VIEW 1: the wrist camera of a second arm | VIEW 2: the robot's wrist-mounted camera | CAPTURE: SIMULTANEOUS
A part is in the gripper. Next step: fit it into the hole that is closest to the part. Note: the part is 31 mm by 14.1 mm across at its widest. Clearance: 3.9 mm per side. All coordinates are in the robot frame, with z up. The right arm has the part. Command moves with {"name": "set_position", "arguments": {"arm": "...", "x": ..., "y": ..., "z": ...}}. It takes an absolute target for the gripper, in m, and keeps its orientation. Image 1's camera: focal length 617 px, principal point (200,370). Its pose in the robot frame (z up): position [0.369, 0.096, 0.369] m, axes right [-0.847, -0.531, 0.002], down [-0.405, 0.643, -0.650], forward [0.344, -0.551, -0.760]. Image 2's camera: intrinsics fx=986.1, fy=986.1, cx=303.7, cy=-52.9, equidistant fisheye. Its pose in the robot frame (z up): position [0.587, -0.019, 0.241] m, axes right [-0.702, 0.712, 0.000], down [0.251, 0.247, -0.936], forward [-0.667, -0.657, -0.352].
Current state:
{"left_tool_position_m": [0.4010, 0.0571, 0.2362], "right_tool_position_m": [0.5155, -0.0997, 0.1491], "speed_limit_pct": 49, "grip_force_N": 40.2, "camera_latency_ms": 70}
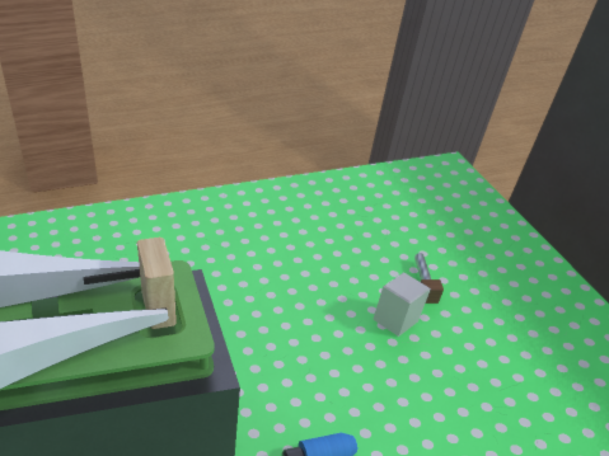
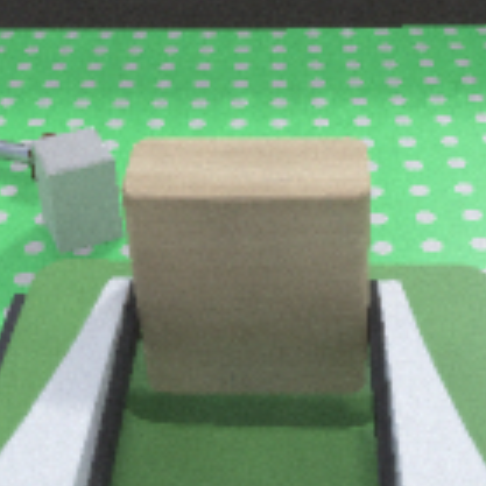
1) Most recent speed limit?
49%

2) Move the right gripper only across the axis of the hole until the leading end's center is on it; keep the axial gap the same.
{"name": "set_position", "arguments": {"arm": "right", "x": 0.5160, "y": -0.0994, "z": 0.1491}}

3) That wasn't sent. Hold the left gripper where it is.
{"name": "set_position", "arguments": {"arm": "left", "x": 0.4010, "y": 0.0571, "z": 0.2362}}
